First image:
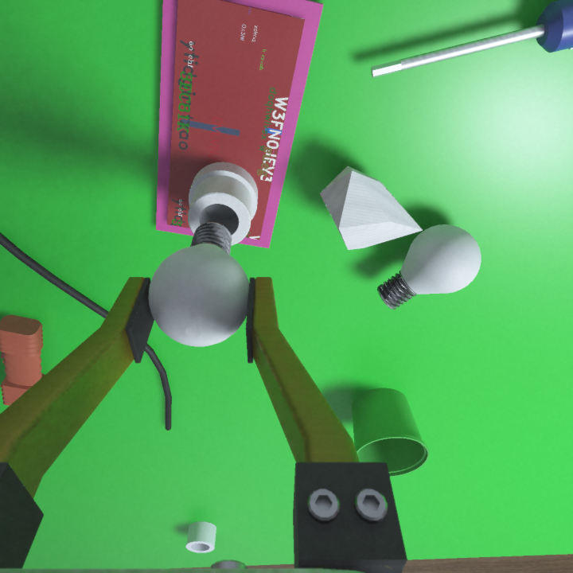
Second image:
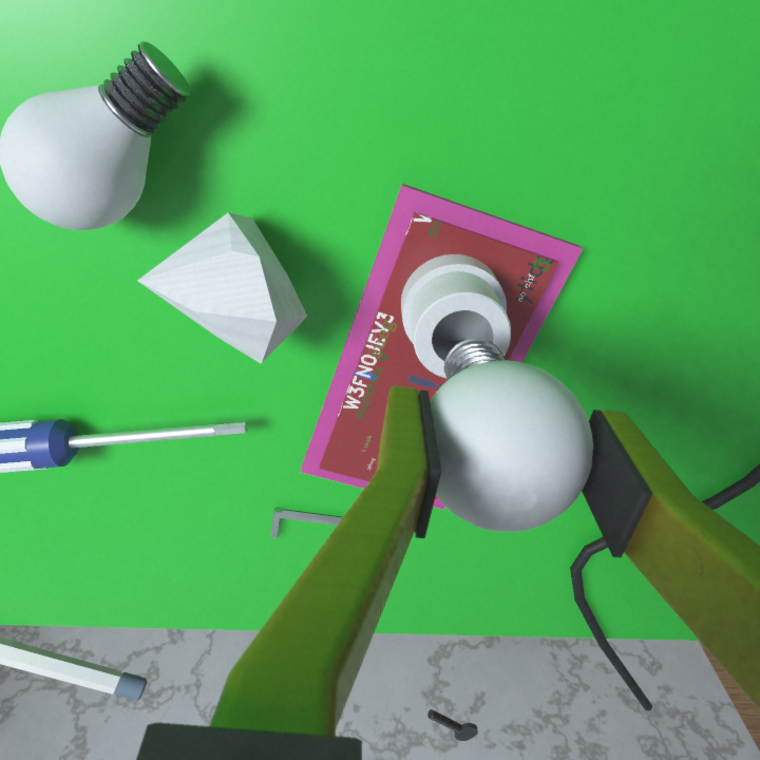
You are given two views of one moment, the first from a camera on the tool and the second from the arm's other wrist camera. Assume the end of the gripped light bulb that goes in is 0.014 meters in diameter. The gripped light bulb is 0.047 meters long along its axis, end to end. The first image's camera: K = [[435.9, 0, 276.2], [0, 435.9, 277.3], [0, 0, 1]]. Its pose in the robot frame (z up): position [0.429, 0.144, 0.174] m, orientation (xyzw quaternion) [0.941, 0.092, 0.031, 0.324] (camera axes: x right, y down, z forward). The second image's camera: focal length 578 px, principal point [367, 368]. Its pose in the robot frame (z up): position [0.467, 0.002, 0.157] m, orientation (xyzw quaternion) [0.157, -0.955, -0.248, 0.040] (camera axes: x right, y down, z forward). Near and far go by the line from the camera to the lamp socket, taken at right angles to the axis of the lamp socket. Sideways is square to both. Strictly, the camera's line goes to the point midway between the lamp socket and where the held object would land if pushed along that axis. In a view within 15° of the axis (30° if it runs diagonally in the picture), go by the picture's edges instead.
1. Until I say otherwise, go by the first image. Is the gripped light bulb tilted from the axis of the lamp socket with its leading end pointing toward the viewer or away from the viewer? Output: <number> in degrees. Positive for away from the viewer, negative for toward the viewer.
-1
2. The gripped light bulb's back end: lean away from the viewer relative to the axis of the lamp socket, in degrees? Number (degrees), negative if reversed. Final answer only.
1
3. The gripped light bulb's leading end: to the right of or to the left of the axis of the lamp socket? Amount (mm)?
Left, 1.0 mm
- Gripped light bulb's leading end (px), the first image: [212, 237]
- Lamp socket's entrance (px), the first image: [219, 221]
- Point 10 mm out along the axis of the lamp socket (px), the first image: [216, 235]
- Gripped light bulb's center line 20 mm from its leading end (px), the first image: [205, 271]
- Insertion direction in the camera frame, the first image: [0.00, -0.62, 0.79]
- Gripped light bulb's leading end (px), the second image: [473, 363]
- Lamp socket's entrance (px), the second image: [462, 338]
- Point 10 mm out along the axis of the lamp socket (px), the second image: [468, 357]
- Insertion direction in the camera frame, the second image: [0.00, -0.49, 0.87]
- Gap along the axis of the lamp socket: 12.0 mm
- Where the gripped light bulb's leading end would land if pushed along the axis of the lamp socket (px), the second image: [465, 340]
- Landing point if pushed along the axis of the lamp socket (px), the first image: [216, 220]
